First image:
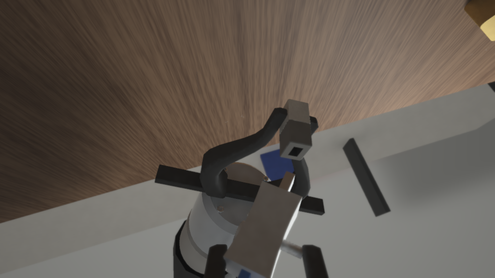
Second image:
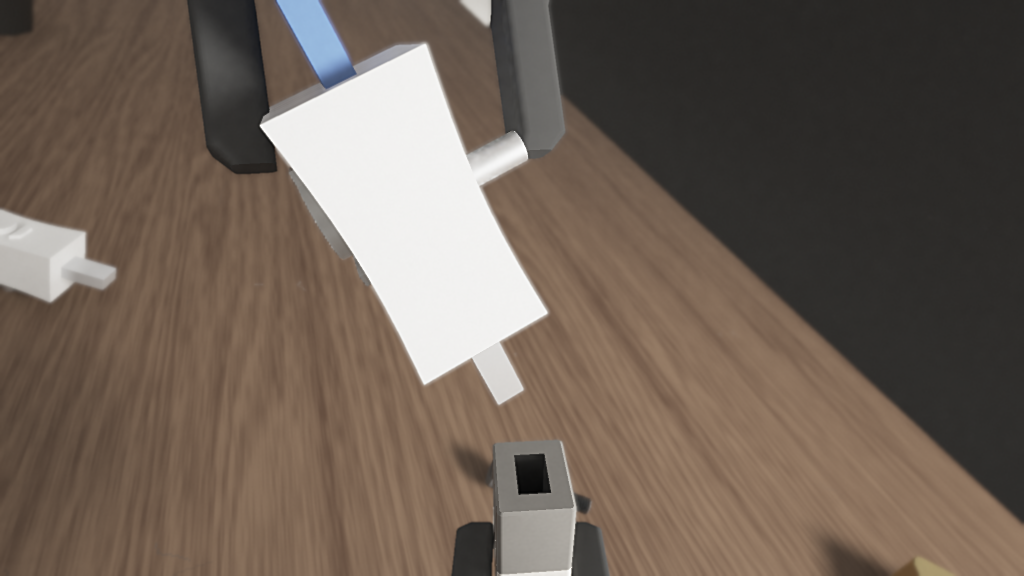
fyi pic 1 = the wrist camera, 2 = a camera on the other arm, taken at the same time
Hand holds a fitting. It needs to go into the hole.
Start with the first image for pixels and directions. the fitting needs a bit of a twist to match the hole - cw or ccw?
cw
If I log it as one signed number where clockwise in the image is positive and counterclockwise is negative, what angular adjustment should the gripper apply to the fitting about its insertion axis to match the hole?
16°
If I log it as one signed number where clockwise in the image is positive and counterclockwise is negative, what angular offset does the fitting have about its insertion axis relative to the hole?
-16°
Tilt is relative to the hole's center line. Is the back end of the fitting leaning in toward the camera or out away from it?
toward
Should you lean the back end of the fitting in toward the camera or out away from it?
away
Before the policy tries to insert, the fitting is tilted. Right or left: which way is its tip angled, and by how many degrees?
Right, 21 degrees
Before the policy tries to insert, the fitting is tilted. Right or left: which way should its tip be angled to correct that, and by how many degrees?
Left, 21 degrees
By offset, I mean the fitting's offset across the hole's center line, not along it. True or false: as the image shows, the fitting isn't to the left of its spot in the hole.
False
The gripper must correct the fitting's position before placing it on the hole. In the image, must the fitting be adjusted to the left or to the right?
To the right
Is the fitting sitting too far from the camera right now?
No
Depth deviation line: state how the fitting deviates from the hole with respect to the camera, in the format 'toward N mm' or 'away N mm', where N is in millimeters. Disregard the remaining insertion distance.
toward 3.7 mm
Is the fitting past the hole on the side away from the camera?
No
